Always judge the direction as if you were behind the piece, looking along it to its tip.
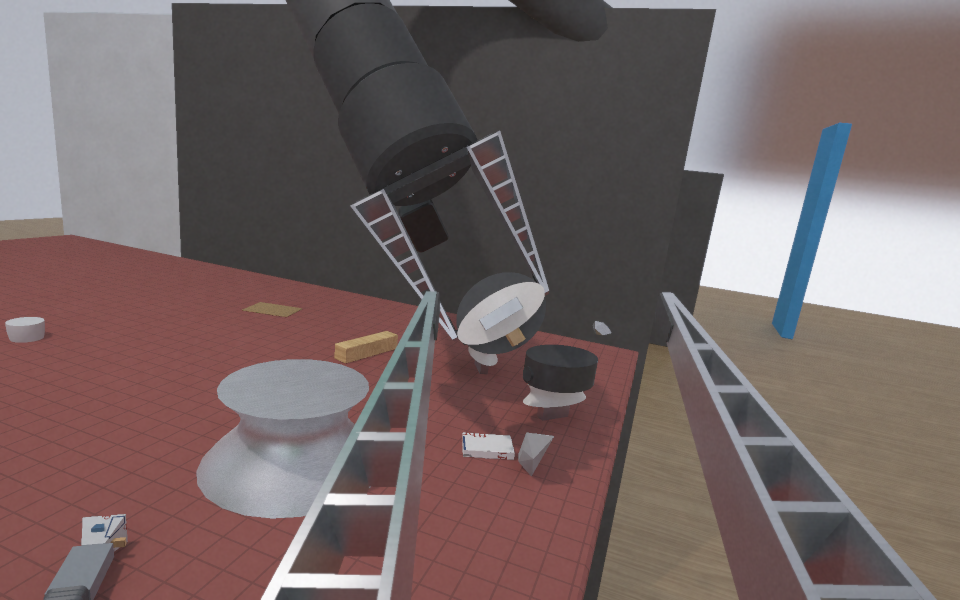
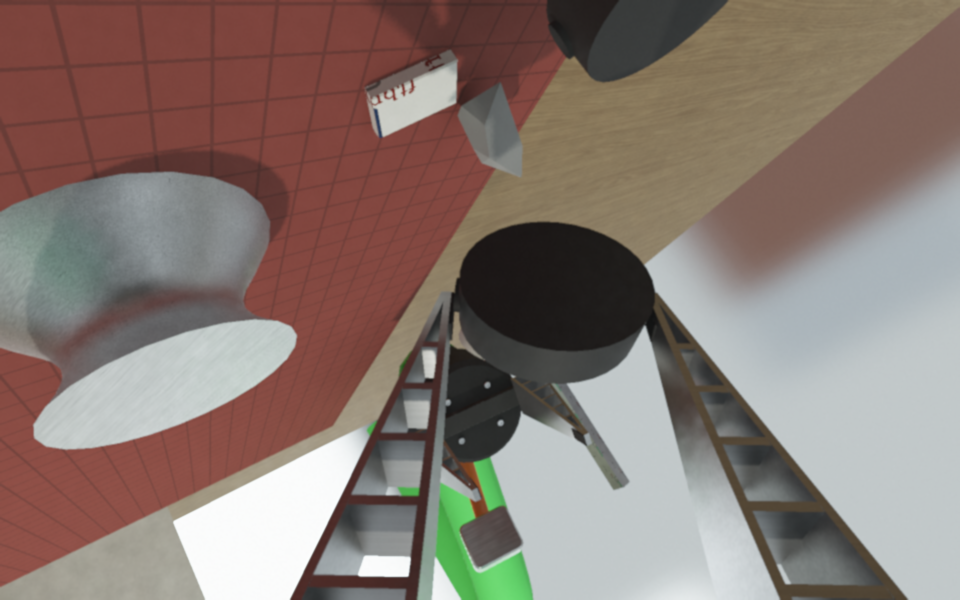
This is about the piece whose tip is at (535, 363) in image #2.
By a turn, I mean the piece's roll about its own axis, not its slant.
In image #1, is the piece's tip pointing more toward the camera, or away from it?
toward
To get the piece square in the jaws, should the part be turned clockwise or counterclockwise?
counterclockwise
